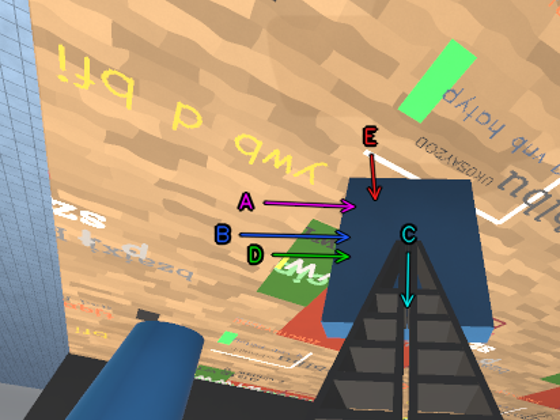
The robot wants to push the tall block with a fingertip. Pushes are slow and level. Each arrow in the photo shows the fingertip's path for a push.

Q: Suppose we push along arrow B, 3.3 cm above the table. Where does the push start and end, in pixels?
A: From [240, 234] to [347, 237]

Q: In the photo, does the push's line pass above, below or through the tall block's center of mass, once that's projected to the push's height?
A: Through it

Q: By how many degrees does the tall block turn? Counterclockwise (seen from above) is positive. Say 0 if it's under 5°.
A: 0
